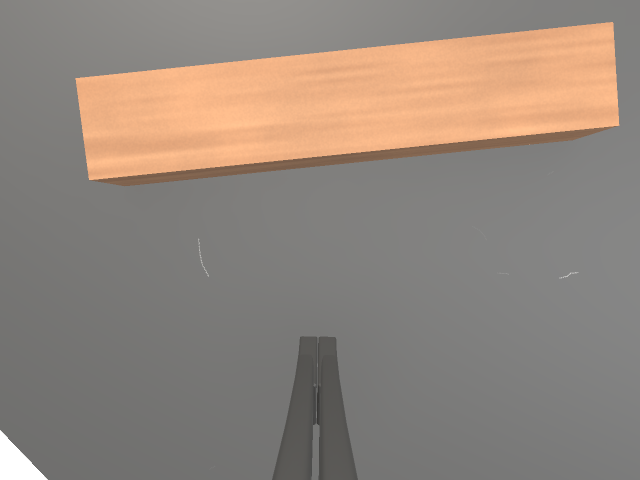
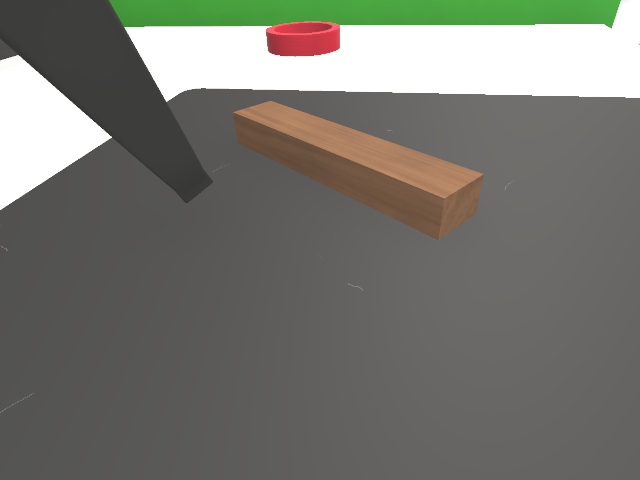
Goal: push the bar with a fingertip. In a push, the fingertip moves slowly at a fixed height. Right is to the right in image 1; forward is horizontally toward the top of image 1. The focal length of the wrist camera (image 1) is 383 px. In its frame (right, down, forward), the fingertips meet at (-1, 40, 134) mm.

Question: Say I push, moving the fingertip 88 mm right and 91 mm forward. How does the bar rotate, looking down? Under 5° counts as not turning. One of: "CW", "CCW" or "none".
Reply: CCW
